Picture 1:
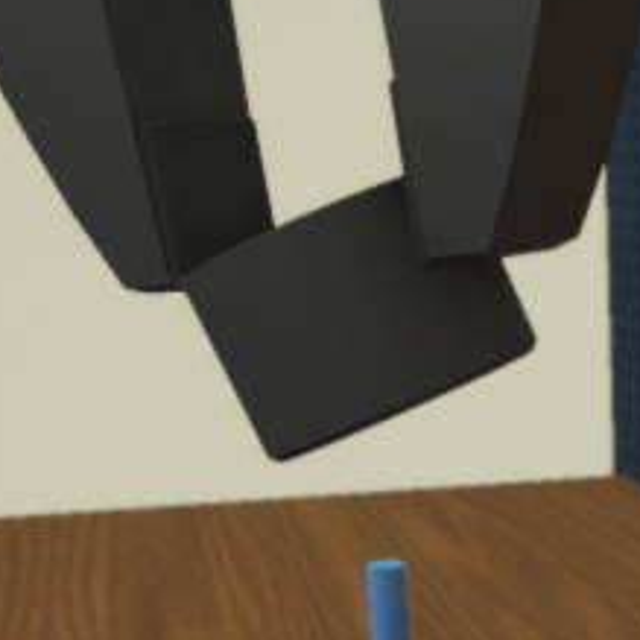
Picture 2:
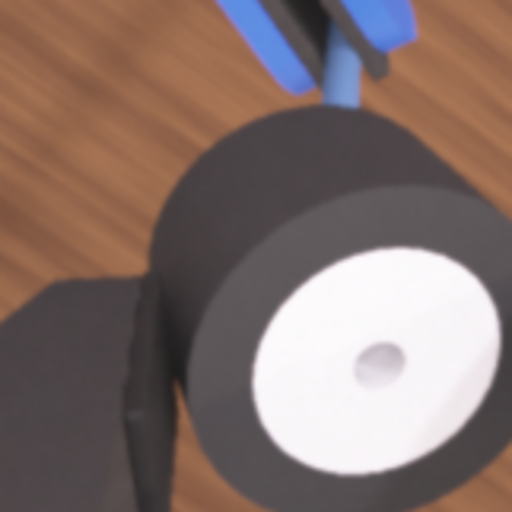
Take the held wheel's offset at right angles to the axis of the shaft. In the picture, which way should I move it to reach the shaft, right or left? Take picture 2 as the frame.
right
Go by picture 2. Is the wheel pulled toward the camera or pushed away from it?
pushed
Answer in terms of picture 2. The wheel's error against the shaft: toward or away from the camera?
Away
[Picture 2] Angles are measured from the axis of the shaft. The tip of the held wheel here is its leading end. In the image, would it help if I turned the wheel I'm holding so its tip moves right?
Yes
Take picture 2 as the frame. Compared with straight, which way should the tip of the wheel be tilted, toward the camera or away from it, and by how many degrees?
Toward the camera, 12°
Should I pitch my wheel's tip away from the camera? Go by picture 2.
No.
